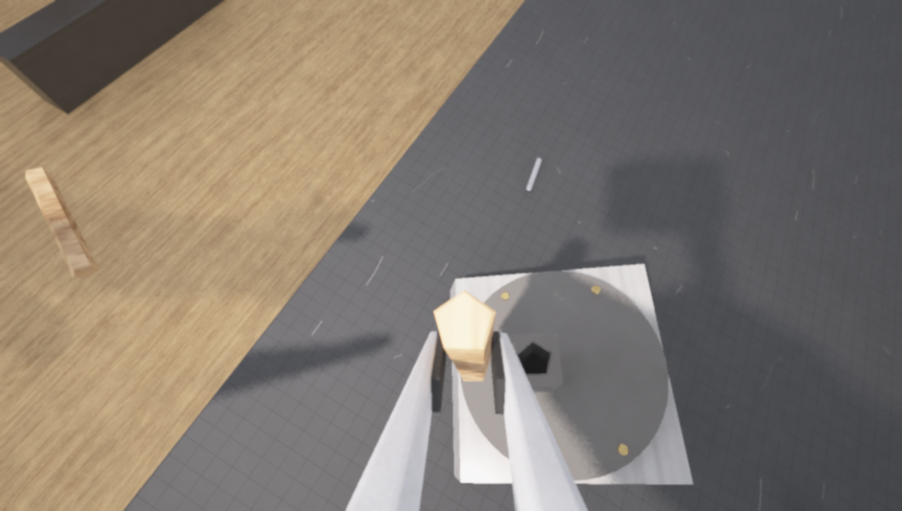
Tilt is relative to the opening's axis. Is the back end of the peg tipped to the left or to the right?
right

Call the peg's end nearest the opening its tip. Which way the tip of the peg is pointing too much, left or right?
It points too much to the left.

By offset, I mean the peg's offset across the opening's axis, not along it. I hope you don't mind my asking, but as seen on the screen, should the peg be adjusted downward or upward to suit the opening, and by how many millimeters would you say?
Upward, 3.9 mm

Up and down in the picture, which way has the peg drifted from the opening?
Down

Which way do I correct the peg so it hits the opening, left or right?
right
